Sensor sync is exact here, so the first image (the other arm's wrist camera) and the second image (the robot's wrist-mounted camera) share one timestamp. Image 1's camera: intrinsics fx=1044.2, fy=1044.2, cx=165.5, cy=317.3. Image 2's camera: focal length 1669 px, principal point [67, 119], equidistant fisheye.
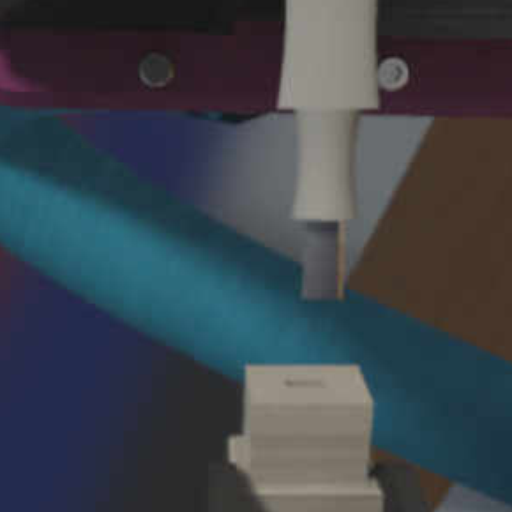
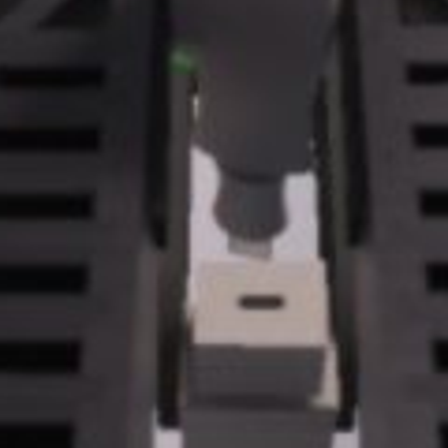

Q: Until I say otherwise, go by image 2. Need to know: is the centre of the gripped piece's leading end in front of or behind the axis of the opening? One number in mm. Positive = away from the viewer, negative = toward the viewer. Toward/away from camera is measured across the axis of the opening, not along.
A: -0.8
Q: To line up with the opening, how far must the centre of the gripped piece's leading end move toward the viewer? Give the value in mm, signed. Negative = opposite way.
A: -0.8
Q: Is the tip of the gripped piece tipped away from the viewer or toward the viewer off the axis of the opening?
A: away
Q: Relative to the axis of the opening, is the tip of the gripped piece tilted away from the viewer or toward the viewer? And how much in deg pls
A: 10.3° away
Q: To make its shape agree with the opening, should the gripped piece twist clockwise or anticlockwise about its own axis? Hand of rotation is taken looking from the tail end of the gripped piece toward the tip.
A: anticlockwise
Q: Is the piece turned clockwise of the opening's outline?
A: Yes.
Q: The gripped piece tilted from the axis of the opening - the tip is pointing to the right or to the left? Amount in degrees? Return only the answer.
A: 0.3° left
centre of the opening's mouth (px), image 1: [307, 383]
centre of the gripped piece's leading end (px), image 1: [322, 298]
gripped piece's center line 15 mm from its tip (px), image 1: [326, 149]
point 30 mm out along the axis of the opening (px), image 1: [323, 92]
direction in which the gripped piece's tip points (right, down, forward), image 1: [0.00, 0.98, 0.20]
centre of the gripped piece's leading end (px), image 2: [249, 253]
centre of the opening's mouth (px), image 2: [260, 302]
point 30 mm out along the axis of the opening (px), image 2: [268, 93]
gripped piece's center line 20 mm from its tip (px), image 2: [253, 146]
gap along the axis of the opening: 9.1 mm
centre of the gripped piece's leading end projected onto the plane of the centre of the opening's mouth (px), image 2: [248, 309]
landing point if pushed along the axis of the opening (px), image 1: [317, 380]
